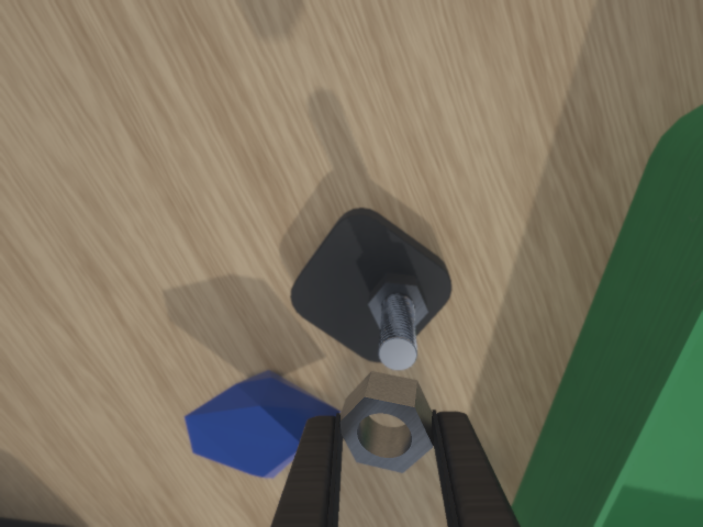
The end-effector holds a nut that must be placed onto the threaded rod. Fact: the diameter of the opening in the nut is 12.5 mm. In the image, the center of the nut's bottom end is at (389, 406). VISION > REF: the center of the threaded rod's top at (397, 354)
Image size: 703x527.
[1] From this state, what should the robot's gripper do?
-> Swing the nut's back end 5.8 deg to the right, pivoting on its leading end. Shift the nut 0.20 cm to the right. Then push it straight on.
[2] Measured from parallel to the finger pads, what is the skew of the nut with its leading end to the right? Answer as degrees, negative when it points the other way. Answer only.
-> 9.6
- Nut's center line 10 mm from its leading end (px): (384, 435)
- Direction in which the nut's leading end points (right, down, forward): [0.20, -0.35, 0.92]
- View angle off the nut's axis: 39.5 deg
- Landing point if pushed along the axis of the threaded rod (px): (391, 355)
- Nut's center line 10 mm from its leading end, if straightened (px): (388, 435)
